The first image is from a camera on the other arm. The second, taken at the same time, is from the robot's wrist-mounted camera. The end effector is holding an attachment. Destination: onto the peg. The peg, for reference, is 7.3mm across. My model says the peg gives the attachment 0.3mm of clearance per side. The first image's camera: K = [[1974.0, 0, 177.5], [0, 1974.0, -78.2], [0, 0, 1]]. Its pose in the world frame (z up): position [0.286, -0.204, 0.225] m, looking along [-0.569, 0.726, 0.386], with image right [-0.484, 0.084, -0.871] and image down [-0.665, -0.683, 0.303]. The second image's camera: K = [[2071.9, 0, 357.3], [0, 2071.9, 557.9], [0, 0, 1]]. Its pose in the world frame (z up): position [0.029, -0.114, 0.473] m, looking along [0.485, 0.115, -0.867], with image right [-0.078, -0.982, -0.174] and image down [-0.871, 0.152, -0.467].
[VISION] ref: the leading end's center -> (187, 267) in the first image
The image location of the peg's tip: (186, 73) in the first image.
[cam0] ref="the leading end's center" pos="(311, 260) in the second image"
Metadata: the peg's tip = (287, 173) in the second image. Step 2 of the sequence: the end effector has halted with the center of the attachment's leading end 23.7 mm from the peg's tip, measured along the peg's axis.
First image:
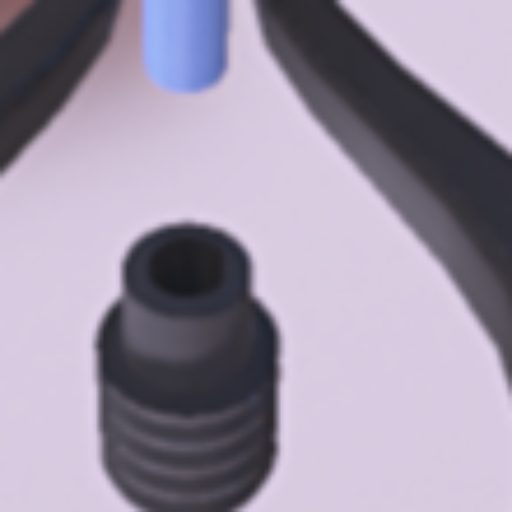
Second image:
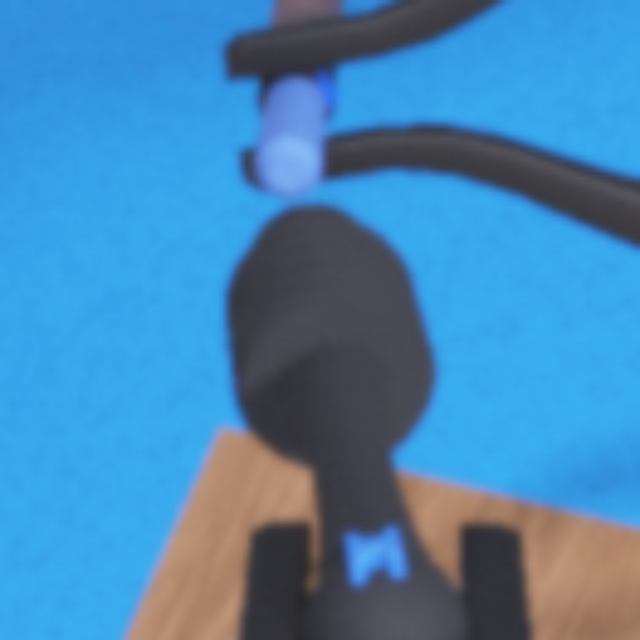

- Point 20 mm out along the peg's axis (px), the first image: (184, 214)
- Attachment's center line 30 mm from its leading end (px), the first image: (189, 467)
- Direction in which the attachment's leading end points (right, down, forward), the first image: [-0.01, -0.80, -0.59]
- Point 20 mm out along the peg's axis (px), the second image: (278, 246)
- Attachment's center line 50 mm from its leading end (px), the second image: (361, 513)
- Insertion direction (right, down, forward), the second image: [0.02, -0.53, 0.85]
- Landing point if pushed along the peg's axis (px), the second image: (318, 172)
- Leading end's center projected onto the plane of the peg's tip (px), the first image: (189, 102)

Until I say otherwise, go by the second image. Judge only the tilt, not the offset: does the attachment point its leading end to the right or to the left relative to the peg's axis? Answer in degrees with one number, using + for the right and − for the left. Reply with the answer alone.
-6.8

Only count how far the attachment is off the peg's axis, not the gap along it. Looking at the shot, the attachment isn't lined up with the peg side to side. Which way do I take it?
Left

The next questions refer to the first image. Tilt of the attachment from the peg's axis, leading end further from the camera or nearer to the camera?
Further

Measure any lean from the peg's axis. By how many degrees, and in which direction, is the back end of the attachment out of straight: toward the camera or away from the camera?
6.7°, toward the camera
